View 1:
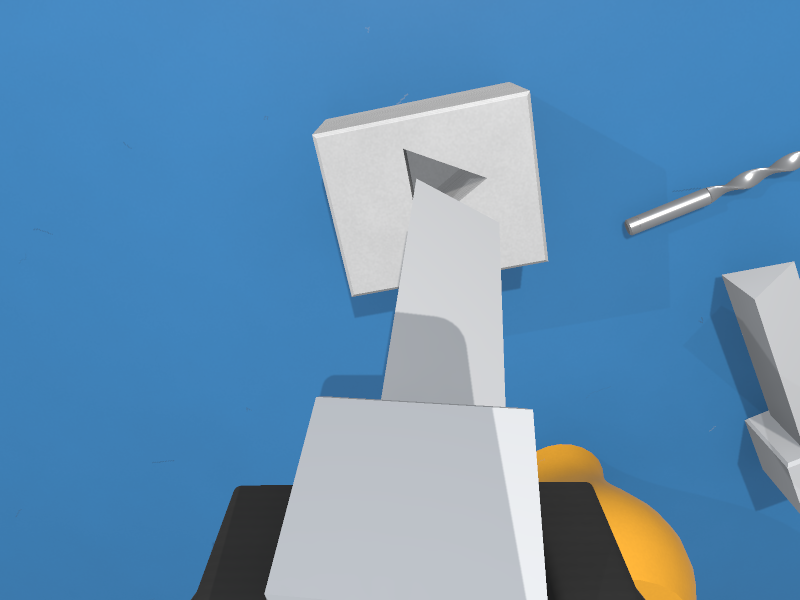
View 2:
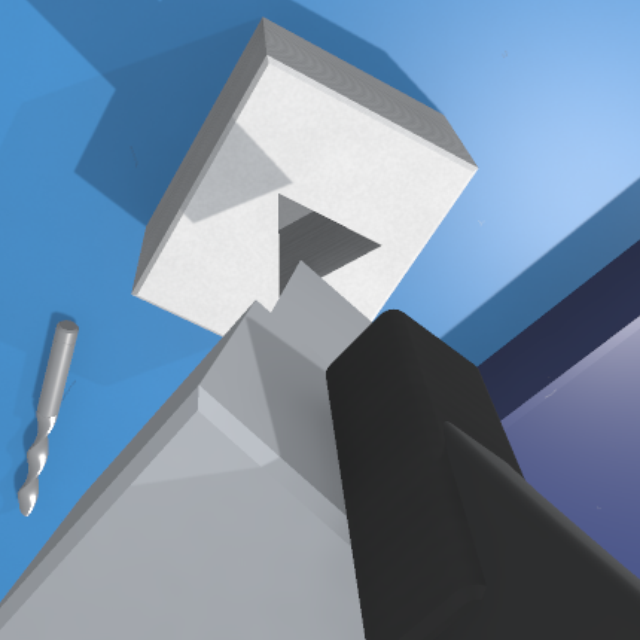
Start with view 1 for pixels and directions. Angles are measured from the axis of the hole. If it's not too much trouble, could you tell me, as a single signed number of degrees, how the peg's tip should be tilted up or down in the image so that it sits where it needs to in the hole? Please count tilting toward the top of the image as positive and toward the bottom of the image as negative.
-18°

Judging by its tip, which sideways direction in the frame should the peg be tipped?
Left

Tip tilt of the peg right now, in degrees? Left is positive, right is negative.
-6°

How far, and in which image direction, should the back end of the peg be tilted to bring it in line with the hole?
6° to the right

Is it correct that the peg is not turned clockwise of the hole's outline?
No

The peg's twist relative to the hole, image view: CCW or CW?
CW
